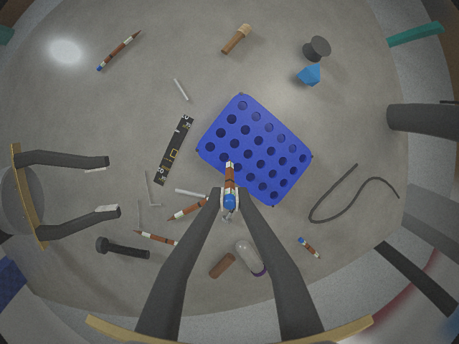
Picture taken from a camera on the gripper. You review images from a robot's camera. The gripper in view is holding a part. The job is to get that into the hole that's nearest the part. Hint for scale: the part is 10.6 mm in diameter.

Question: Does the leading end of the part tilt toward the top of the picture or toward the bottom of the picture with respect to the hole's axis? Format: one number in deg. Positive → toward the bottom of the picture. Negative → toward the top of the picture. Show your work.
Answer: Leading end at (229, 159)
50 mm back along its center line: (229, 174)
If it were straight, that would be at (233, 166)
The difference has a component of 8.4 px toward the bottom of the picture
At about 0.89 px/mm, that's 8.4 / 0.89 = 9.4 mm
Its rear end leans asin(9.4 / 50) = 11° that way, so its leading end points toward the top of the picture
So: -11

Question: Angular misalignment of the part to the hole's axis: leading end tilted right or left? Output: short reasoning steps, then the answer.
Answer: Leading end at (229, 159)
50 mm back along its center line: (229, 174)
If it were straight, that would be at (233, 166)
The difference has a component of 3.6 px left
At about 0.91 px/mm, that's 3.6 / 0.91 = 4.0 mm
Its rear end leans asin(4.0 / 50) = 5° that way, so its leading end points right
So: Right

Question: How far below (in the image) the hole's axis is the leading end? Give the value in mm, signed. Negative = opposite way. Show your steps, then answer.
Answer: Leading end at (229, 159), hole at (224, 157)
Gap along the axis ≈ 1.9 mm
Pushed straight in, it lands at (229, 158)
Its miss has a component of 1.7 px toward the bottom of the picture
Scale that way ≈ 0.72 px/mm
Offset = 1.7 / 0.72 = 2.4 mm
So: 2.4
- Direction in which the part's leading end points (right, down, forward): [0.00, -0.41, 0.91]
